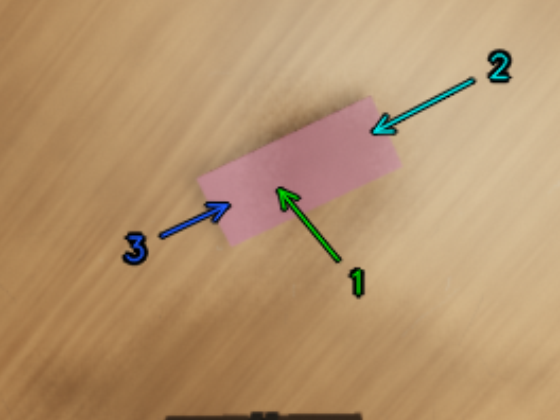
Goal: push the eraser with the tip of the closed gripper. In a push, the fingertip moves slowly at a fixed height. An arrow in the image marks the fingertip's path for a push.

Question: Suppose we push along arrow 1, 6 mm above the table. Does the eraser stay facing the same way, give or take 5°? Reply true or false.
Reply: false
